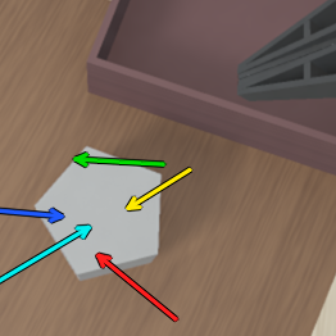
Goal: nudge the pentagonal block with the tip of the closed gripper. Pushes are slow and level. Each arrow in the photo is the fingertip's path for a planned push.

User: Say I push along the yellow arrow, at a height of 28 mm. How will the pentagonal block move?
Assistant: It slides along with almost no turn.
